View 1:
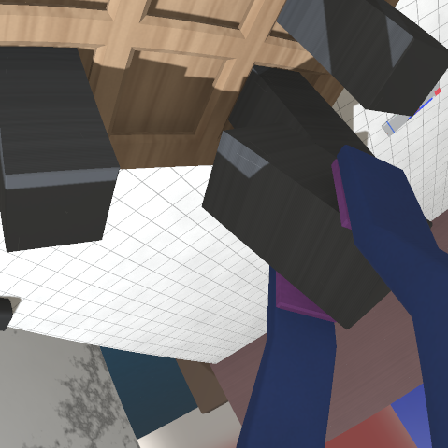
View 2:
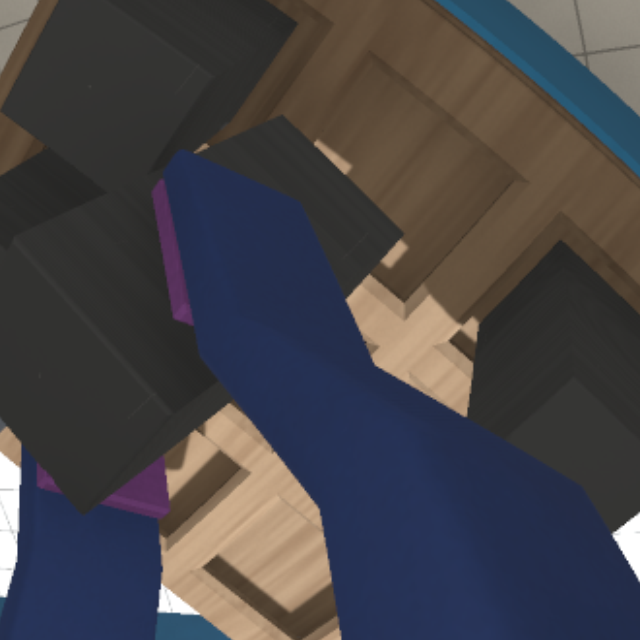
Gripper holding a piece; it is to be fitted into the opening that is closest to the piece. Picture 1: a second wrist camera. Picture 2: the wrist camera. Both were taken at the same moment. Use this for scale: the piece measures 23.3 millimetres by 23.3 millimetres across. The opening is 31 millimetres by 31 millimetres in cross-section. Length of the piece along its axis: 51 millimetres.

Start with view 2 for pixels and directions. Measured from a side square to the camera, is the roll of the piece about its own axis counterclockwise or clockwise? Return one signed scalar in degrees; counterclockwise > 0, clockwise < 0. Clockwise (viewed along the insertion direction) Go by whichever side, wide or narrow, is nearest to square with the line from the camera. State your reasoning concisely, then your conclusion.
Across its tip, its midline runs from (247, 172) to (356, 283)
Square to the camera, that would run from (258, 160) to (343, 294)
So it's rolled about 15° counterclockwise
=> 15
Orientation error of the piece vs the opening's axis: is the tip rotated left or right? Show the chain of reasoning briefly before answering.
Tip at (301, 227)
50 mm back along its center line: (57, 381)
If it were straight, that would be at (183, 406)
The difference has a component of 129.6 px left
At about 9.9 px/mm, that's 129.6 / 9.9 = 13.1 mm
Its tail end leans asin(13.1 / 50) = 15° that way, so its tip points right
=> right
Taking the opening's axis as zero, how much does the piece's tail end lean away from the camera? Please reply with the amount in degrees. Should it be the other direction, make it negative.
9
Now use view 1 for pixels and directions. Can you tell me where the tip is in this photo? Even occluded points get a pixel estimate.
(241, 162)
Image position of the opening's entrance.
(169, 100)
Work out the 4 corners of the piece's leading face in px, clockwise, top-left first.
(222, 131), (279, 122), (256, 187), (202, 204)
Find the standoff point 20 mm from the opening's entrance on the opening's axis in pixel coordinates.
(192, 140)
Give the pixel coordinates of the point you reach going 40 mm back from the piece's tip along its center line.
(355, 247)
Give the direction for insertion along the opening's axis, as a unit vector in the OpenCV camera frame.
[-0.47, -0.75, 0.46]
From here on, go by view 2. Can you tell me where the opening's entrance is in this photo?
(390, 191)
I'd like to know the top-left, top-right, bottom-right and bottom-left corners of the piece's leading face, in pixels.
(284, 117), (402, 232), (315, 329), (212, 222)
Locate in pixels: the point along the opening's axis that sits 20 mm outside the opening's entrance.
(374, 231)
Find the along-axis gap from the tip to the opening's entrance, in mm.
31.8 mm
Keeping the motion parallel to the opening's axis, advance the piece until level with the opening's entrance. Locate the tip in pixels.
(340, 164)
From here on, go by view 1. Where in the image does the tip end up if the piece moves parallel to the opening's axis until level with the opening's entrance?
(198, 96)
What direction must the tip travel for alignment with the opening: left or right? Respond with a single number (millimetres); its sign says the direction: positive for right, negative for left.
-8.4
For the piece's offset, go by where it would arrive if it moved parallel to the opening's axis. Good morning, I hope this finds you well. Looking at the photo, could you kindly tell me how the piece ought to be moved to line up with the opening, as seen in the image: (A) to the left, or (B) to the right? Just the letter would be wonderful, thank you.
A
